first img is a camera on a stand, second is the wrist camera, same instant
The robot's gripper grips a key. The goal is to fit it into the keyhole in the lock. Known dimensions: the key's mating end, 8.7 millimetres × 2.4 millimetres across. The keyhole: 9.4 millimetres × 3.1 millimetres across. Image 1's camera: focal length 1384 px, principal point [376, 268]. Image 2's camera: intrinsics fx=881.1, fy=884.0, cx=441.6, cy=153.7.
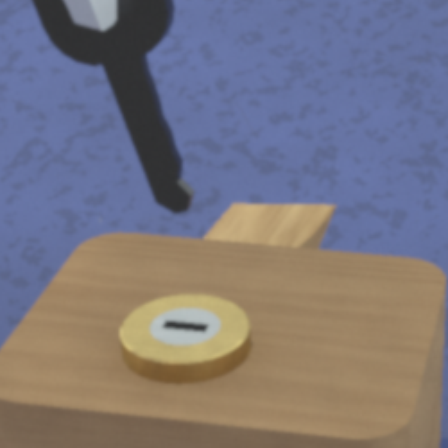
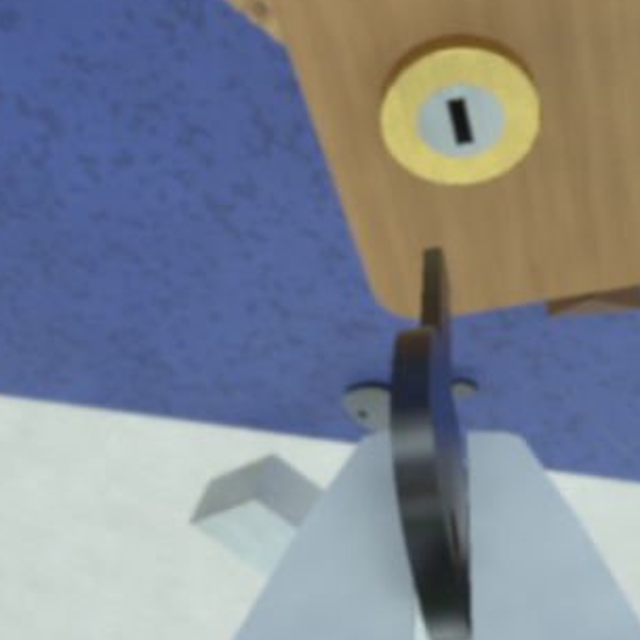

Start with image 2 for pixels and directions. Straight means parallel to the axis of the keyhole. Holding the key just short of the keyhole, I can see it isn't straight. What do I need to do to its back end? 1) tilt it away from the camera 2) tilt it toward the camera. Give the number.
1
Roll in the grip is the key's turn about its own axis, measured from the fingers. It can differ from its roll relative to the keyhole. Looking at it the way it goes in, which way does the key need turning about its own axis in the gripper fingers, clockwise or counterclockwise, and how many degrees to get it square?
10° clockwise
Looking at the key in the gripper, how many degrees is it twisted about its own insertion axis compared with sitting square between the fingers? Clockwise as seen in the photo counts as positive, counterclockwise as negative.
-10°
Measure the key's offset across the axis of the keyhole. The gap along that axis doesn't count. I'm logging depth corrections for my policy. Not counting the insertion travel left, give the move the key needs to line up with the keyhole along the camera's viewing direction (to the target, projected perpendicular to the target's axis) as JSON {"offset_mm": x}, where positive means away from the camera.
{"offset_mm": -3.8}
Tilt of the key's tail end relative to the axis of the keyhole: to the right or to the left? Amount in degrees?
left, 1 degree
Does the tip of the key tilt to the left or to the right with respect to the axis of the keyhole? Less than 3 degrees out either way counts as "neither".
neither
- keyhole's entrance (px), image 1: [185, 326]
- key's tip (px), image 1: [183, 210]
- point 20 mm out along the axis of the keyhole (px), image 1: [179, 242]
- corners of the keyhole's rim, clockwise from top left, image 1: [166, 320], [209, 324], [205, 332], [161, 328]
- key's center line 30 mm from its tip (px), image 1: [128, 66]
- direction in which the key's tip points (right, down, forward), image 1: [0.28, 0.87, 0.40]
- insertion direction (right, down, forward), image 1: [-0.01, 0.87, 0.49]
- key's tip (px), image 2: [438, 266]
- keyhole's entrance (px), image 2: [460, 121]
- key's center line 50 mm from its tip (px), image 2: [435, 519]
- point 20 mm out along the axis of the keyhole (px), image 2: [467, 197]
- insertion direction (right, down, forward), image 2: [-0.04, -0.59, 0.81]
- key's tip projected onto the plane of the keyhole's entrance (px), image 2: [432, 142]
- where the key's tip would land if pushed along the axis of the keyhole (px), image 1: [192, 341]
